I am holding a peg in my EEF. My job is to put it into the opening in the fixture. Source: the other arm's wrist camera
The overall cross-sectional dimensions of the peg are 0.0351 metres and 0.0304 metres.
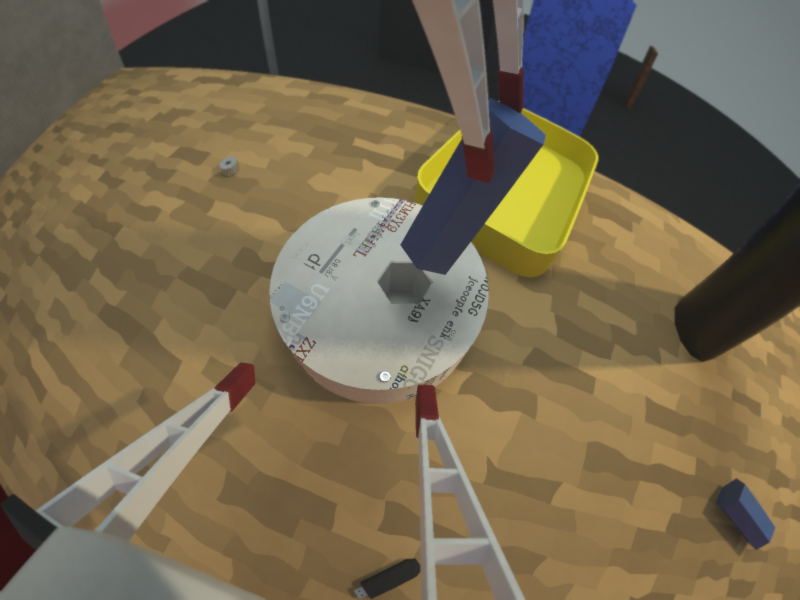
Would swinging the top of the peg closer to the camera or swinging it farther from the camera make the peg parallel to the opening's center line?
closer
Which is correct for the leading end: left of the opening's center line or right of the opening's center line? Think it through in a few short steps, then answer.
Leading end at (428, 251), opening at (404, 281)
Gap along the axis ≈ 40.0 mm
Pushed straight in, it lands at (420, 285)
Its miss has a component of 16.5 px right
Scale that way ≈ 1.49 px/mm
Offset = 16.5 / 1.49 = 11.1 mm
Answer: right
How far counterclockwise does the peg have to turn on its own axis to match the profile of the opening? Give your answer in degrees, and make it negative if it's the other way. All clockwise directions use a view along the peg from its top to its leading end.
-1
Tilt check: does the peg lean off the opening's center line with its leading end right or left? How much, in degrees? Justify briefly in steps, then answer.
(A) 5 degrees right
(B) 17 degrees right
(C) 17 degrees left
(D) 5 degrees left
Leading end at (428, 251)
50 mm back along its center line: (471, 186)
If it were straight, that would be at (441, 190)
The difference has a component of 30.5 px right
At about 2.09 px/mm, that's 30.5 / 2.09 = 14.6 mm
Its top leans asin(14.6 / 50) = 17° that way, so its leading end points left
Answer: C
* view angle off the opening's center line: 31 degrees
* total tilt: 21 degrees
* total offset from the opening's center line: 11.1 mm
